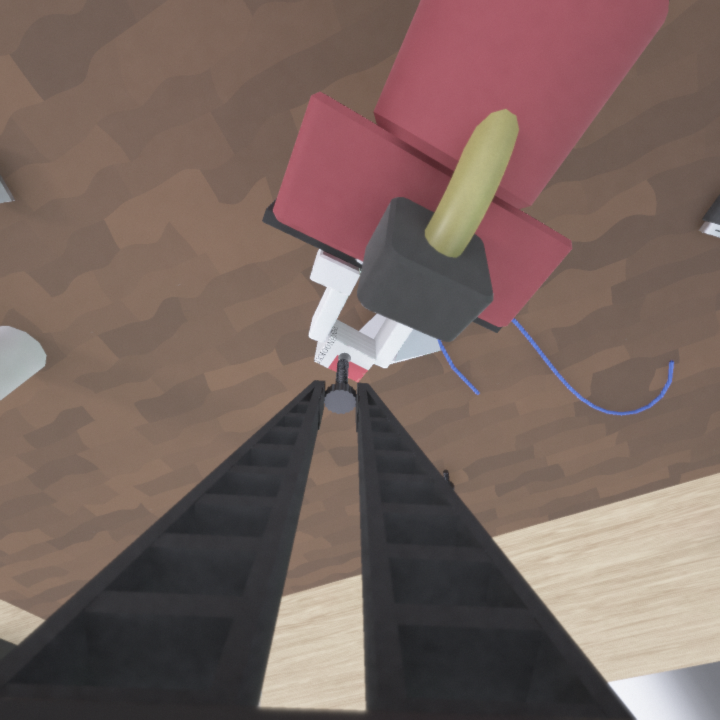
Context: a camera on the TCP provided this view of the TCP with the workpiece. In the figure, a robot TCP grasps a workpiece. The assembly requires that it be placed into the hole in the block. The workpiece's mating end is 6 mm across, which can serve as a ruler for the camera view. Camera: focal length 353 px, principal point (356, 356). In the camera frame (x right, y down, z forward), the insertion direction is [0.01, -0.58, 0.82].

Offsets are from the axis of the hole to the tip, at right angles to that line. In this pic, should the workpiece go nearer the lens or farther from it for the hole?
Nearer
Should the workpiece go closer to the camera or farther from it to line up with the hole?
Closer
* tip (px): (343, 363)
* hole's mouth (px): (344, 358)
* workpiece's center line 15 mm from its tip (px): (341, 381)
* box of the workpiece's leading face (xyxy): [337, 358, 348, 367]
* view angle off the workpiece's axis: 36.4°
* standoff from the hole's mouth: 2 mm
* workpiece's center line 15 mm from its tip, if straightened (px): (341, 381)
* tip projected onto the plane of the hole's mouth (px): (343, 360)
